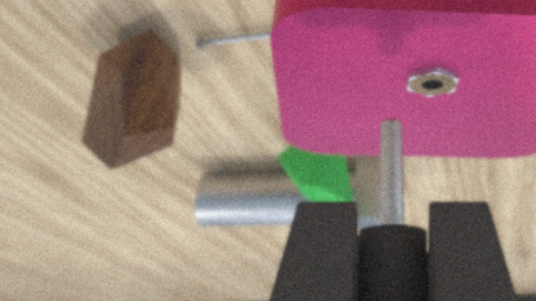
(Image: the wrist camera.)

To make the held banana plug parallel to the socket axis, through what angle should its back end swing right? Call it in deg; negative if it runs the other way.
0

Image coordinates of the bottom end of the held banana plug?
x=391, y=120

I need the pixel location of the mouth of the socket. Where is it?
x=432, y=84

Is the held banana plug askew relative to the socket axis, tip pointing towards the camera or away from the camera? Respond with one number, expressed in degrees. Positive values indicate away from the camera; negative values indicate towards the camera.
-4

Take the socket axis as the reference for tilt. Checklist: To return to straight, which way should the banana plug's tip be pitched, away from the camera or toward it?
The tip should be pitched 4° away from the camera.

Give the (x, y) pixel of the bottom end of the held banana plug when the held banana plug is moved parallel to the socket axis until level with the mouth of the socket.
x=391, y=74

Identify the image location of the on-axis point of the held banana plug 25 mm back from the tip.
x=393, y=280

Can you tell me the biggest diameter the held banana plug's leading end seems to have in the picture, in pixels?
16 px

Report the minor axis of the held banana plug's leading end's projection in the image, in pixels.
5 px

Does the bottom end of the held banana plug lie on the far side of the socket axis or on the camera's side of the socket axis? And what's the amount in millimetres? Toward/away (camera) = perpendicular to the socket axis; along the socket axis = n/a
camera's side, 5 mm

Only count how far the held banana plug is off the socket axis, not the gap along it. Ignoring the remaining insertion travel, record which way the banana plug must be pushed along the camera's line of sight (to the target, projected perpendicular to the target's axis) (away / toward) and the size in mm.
Away, 5 mm

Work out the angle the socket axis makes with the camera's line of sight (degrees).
65°
